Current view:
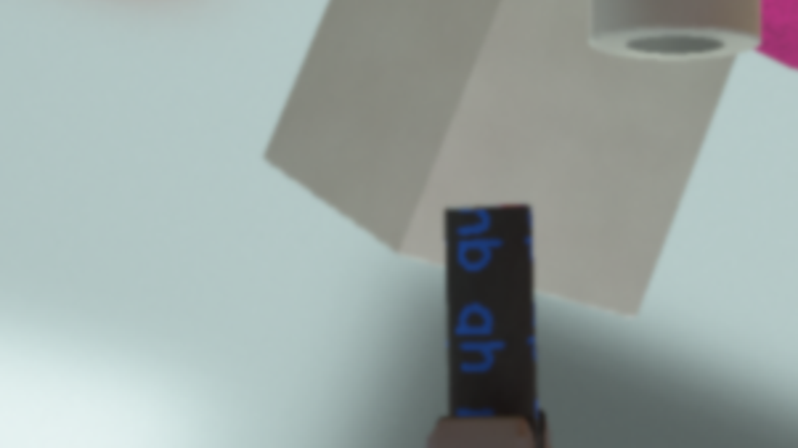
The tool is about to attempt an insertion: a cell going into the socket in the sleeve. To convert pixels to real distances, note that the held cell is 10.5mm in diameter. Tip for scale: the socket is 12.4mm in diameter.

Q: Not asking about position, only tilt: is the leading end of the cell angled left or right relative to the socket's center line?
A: Left
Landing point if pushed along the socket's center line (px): (491, 46)
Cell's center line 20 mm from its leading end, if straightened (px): (484, 375)
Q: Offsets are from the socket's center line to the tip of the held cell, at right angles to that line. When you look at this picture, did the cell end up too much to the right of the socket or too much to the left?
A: left
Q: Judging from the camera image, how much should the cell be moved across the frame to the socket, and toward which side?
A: 23 mm toward the right
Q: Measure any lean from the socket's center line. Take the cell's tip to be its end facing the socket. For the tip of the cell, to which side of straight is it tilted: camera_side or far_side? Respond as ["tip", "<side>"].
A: ["tip", "camera_side"]
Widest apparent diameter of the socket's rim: 100 px
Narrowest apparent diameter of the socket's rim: 18 px
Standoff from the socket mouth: 0.019 m
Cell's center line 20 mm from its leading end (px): (492, 374)
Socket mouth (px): (675, 45)
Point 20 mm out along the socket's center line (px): (675, 208)
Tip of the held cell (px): (488, 205)
